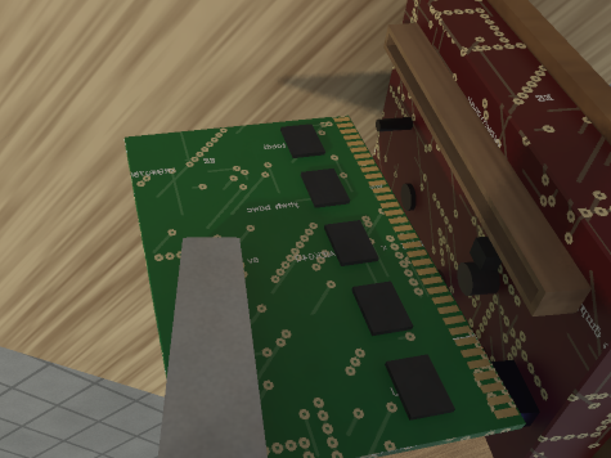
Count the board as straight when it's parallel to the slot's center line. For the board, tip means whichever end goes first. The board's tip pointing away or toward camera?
away
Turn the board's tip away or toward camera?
toward
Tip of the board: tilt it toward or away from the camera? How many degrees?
Toward, 6.9°
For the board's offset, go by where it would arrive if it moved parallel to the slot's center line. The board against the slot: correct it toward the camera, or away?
away
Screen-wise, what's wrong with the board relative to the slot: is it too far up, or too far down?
It's too far down on the screen.
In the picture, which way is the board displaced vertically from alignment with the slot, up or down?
Down
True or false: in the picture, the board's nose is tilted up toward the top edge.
True
